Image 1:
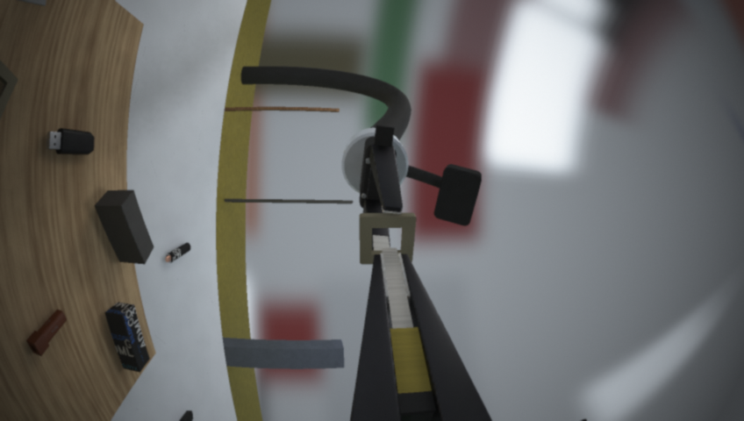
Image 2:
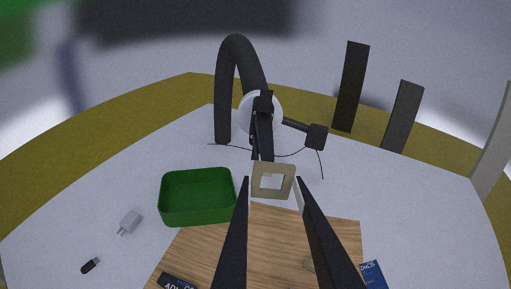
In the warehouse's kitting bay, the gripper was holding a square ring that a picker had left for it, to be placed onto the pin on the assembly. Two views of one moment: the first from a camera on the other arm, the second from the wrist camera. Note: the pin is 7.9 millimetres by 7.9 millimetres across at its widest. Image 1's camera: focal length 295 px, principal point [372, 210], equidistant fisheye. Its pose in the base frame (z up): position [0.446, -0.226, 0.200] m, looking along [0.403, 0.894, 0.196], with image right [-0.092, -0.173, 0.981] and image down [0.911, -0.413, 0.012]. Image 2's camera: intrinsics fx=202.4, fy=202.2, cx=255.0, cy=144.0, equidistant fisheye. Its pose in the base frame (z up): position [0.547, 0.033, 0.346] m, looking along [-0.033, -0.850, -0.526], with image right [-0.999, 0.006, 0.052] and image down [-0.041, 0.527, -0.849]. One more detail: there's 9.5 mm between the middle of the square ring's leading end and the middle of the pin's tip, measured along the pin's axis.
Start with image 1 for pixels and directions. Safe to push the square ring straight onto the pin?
Yes. It's lined up and straight, so slide it straight on.
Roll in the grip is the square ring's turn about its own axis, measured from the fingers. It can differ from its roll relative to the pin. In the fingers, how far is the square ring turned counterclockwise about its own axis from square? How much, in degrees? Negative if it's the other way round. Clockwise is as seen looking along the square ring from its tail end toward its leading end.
-6
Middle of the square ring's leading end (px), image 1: [387, 241]
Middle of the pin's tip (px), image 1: [389, 254]
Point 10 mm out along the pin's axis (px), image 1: [387, 244]
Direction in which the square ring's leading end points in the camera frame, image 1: [0.04, 0.41, -0.91]
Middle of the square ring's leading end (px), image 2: [271, 179]
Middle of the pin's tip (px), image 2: [267, 172]
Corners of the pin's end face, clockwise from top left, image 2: [263, 168], [273, 169], [271, 177], [262, 176]
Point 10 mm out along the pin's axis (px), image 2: [268, 179]
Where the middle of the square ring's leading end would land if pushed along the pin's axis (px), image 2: [270, 173]
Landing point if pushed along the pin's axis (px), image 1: [388, 250]
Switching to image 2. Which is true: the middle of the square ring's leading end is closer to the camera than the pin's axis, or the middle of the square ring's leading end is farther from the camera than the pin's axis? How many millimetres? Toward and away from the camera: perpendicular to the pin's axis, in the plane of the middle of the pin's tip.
1.0 mm farther
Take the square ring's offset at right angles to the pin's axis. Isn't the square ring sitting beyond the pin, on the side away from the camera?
Yes
